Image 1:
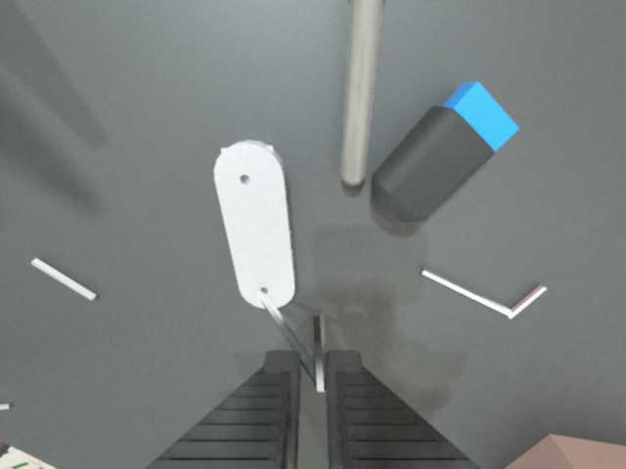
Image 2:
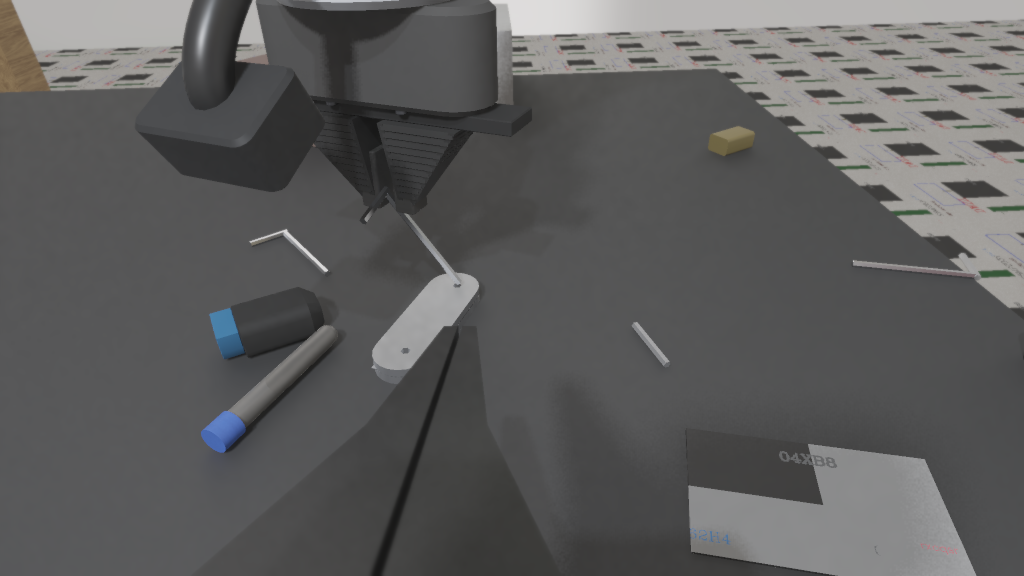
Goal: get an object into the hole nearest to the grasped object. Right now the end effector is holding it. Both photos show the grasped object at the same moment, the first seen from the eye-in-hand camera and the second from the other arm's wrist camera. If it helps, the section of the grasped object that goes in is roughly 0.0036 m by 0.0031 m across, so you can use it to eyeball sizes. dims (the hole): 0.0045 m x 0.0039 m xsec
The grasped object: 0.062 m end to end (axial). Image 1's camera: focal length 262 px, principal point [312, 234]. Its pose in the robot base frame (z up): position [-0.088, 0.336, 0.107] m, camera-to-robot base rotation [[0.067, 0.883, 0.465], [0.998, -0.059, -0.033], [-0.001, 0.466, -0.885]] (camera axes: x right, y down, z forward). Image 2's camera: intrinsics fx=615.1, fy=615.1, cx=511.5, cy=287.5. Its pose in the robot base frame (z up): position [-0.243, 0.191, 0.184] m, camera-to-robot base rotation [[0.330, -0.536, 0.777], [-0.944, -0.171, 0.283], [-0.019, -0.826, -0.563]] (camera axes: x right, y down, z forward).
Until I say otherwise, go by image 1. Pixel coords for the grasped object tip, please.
[260, 293]

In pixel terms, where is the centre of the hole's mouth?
[264, 290]

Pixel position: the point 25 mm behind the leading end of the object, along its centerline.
[277, 318]

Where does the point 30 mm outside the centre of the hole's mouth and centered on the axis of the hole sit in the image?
[250, 342]

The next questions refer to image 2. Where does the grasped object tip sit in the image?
[459, 282]

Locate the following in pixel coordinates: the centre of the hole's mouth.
[457, 285]

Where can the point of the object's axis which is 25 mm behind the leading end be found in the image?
[430, 247]

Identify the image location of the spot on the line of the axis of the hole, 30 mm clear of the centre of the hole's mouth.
[452, 234]

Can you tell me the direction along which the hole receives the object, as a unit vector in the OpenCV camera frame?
[0.02, 0.83, 0.56]

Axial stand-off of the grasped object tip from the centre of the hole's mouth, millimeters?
2 mm

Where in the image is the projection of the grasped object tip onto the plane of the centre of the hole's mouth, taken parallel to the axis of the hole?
[459, 286]

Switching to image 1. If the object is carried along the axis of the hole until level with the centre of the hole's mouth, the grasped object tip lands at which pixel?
[261, 290]

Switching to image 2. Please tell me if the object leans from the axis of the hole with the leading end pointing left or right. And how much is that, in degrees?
30° right

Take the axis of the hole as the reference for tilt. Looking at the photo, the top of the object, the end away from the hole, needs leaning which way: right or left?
right

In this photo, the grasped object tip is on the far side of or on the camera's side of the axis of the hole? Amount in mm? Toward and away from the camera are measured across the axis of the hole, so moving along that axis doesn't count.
1 mm to the camera's side

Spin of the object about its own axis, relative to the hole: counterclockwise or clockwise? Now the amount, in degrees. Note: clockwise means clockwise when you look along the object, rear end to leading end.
Unclear from this view: somewhere between 7° clockwise and 28° counterclockwise. A closer look or another angle would help.

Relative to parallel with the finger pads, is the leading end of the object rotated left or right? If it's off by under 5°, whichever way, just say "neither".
right
